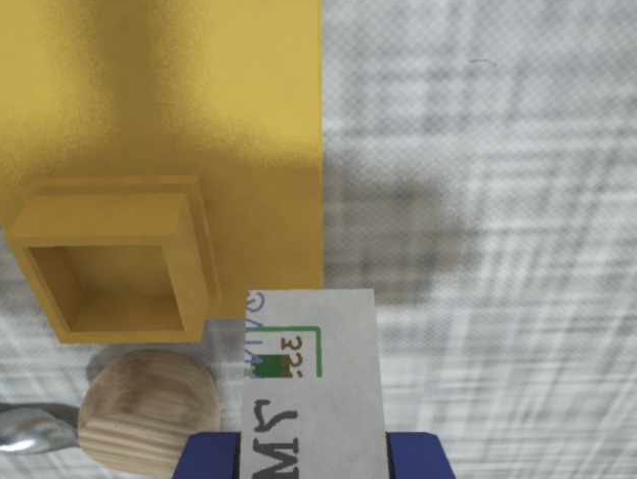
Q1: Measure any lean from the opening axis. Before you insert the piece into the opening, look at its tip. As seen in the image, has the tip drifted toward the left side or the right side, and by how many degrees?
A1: The left side, 6 degrees

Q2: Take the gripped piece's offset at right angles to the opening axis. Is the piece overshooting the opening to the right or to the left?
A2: right

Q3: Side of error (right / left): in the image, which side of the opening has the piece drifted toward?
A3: Right

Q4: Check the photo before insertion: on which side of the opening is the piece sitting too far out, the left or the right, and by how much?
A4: The right, 31.1 mm

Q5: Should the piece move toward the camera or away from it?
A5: away

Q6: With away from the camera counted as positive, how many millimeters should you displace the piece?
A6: 15.7 mm

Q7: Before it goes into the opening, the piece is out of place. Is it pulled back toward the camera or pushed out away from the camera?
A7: Pulled back

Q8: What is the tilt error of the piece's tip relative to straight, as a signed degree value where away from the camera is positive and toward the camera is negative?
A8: -20°

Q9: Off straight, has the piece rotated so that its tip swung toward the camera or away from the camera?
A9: Toward the camera

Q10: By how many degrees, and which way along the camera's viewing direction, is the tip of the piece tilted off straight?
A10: 20° toward the camera
